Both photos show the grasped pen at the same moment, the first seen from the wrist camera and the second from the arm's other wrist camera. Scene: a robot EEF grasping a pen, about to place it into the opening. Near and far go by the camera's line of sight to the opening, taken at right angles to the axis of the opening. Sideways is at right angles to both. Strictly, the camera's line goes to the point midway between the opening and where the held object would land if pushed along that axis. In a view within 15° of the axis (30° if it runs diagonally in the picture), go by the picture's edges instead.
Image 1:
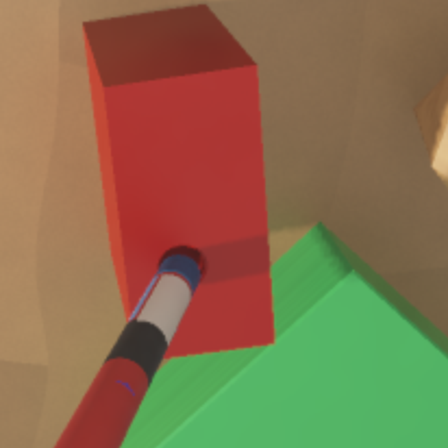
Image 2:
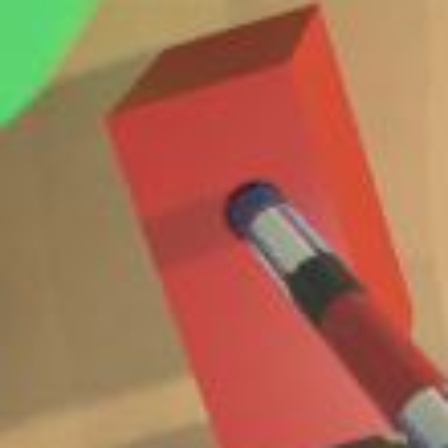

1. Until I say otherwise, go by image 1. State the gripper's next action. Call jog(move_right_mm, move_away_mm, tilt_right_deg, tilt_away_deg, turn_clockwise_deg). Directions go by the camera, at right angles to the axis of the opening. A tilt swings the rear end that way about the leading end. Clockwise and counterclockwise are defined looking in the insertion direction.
jog(0.5, -0.3, 17, 11, 0)
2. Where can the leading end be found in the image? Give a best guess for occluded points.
(180,272)
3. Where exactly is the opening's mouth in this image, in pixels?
(182,267)
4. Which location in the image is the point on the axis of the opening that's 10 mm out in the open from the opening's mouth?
(191,292)
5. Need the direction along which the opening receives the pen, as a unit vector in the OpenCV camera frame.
[0.00, -0.38, 0.92]
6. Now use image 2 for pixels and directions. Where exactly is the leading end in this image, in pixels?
(257,210)
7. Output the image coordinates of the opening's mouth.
(256,212)
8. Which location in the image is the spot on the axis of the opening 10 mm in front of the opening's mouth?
(247,234)
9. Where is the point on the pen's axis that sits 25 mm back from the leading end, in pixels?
(307,269)
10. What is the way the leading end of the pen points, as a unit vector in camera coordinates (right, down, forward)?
[-0.33, -0.39, 0.86]
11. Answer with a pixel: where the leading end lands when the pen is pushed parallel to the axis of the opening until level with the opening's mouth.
(258,208)
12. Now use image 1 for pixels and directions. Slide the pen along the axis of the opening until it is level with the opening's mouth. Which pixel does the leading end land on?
(180,269)
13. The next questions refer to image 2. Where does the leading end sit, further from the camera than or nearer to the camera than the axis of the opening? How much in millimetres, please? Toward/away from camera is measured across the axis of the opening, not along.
0.6 mm nearer
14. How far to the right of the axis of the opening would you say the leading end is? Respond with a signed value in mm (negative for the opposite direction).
0.1
